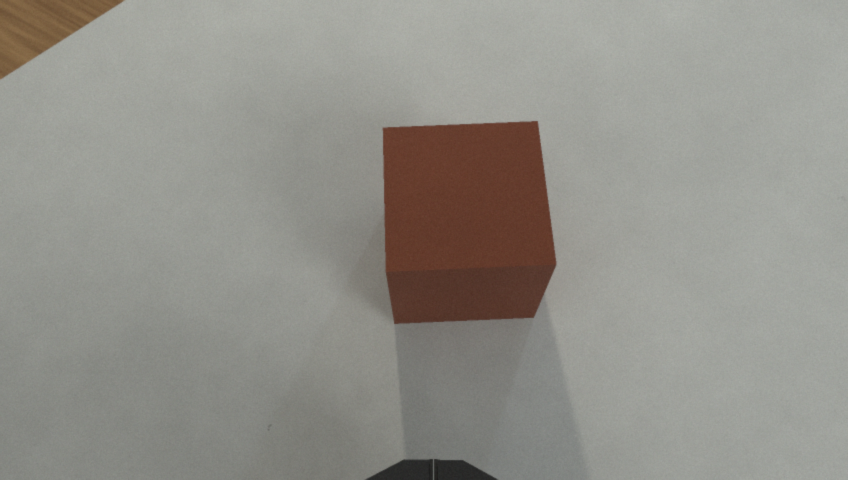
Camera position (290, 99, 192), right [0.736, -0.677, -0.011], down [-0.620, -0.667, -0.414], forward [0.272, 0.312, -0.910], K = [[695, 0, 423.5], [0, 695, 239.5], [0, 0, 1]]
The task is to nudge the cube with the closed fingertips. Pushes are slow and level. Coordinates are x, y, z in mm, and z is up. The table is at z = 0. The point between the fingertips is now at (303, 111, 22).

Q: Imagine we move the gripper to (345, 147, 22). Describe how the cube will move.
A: It slides along with almost no turn.

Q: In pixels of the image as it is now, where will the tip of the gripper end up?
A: (459, 255)

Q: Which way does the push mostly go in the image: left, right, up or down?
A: up

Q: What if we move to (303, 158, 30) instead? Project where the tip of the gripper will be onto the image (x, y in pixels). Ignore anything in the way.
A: (302, 321)

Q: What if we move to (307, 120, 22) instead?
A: (419, 431)
